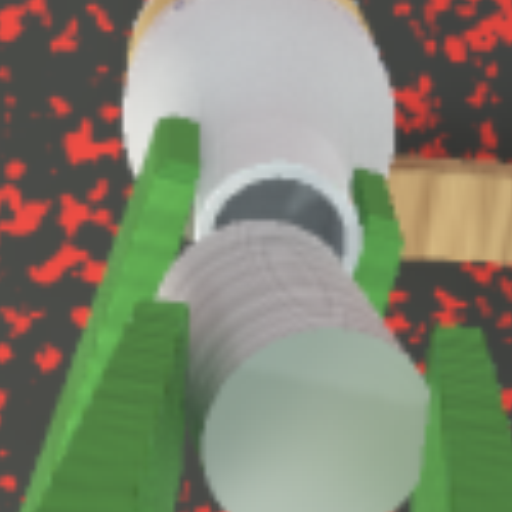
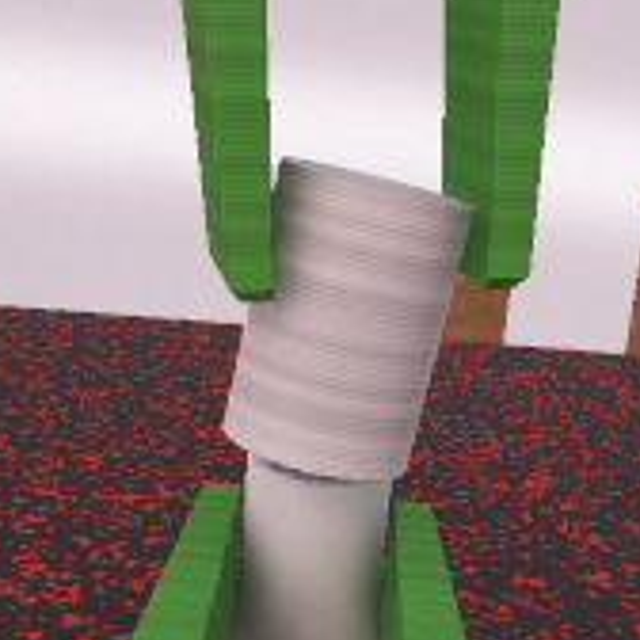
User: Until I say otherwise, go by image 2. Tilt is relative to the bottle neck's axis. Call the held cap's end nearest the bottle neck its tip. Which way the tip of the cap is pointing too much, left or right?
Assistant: It points too much to the left.
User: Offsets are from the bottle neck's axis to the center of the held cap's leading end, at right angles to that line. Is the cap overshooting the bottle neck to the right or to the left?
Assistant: left
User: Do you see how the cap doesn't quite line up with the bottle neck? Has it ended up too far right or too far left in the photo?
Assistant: It's ended up too far left.
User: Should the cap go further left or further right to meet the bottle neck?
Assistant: right
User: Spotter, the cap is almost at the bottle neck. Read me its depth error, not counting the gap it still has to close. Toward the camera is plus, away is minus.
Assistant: +7 mm
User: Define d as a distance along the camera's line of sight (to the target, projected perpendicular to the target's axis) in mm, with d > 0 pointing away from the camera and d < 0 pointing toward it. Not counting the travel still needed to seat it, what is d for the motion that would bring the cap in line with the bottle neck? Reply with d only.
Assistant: 7
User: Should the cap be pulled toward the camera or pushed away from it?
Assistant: pushed
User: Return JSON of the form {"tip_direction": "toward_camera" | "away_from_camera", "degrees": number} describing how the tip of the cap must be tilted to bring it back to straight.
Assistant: {"tip_direction": "away_from_camera", "degrees": 3}
